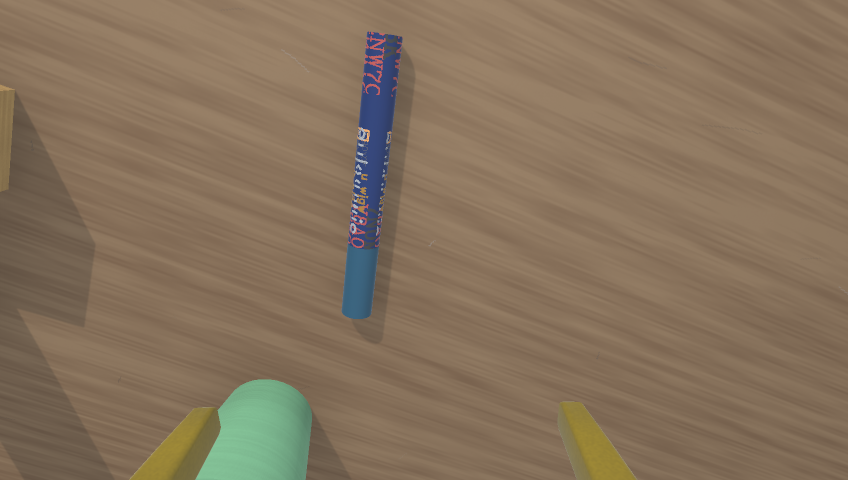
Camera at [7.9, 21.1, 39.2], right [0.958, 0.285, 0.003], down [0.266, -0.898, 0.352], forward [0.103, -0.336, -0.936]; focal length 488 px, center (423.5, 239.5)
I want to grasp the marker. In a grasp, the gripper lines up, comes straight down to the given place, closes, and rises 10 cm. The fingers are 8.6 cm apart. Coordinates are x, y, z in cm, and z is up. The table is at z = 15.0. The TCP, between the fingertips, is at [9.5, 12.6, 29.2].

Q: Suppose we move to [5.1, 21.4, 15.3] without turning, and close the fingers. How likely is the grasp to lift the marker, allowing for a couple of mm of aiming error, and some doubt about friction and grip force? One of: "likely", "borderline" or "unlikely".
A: borderline

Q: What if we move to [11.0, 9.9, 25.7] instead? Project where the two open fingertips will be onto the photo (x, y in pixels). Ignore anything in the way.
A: [290, 418] and [541, 414]

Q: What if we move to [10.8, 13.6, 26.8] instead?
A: [299, 346] and [589, 341]

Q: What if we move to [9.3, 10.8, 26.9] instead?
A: [233, 412] and [510, 408]
